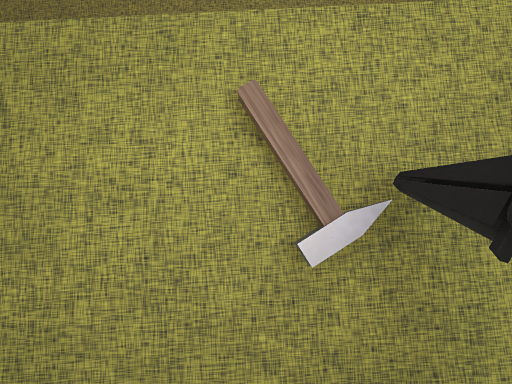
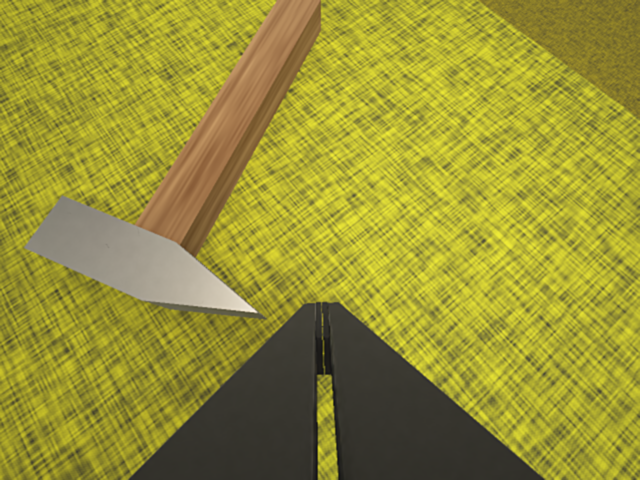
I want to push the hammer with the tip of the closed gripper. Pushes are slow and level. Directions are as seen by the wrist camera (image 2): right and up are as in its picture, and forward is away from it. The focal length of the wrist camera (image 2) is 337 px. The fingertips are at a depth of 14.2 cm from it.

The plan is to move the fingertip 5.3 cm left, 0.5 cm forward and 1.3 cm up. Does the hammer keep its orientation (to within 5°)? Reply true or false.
false
